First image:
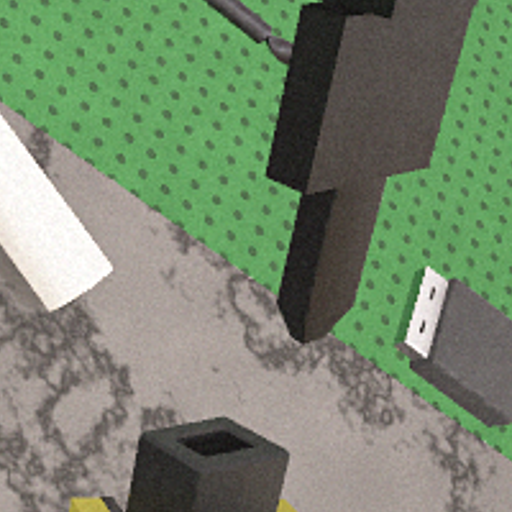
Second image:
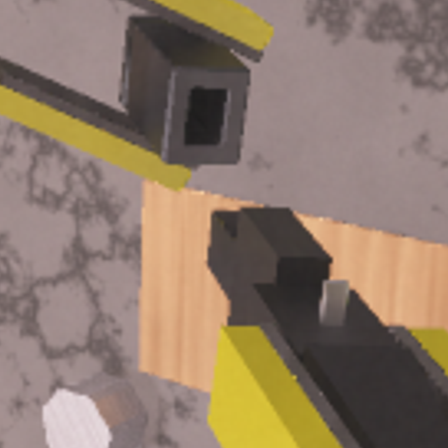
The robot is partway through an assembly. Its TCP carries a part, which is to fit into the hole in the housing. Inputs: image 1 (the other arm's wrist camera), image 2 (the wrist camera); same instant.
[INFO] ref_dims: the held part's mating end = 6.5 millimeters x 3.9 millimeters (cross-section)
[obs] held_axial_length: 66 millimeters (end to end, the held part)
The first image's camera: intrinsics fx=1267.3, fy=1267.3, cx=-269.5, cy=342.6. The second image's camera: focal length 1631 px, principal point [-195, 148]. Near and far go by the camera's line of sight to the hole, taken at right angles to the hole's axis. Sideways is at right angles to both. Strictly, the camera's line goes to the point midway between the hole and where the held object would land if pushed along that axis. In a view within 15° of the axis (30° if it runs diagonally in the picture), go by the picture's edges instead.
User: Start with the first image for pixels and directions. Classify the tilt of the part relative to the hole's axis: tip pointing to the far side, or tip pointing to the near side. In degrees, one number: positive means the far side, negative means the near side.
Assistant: 7
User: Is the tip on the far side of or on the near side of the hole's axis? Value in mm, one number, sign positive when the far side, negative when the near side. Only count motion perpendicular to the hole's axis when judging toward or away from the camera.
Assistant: 7.2
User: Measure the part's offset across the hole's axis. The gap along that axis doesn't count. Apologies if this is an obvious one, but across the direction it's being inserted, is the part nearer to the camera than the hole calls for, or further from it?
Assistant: further
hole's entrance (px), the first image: [214, 441]
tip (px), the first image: [306, 337]
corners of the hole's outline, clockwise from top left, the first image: [173, 437], [224, 427], [256, 444], [204, 455]
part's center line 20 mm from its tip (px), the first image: [353, 145]
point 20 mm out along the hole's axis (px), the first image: [255, 248]
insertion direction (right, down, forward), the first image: [-0.04, 0.93, 0.38]
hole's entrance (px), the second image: [206, 117]
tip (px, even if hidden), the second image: [220, 228]
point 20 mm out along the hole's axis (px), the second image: [260, 181]
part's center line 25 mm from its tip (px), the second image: [274, 307]
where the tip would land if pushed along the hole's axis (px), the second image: [195, 195]
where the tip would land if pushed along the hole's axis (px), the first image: [285, 427]
